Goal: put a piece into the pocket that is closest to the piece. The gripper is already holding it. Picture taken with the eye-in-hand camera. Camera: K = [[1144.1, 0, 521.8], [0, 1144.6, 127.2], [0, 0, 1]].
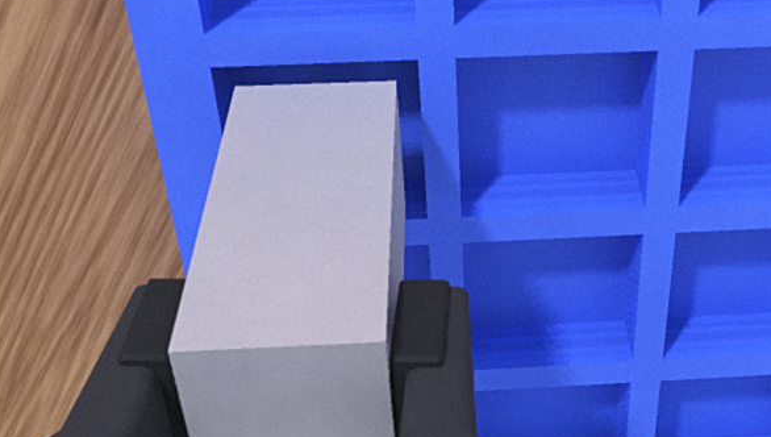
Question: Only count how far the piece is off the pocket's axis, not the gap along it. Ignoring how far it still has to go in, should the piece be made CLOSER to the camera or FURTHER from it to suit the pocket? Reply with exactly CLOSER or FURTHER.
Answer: FURTHER
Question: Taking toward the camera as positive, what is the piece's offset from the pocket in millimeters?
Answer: 2.1 mm
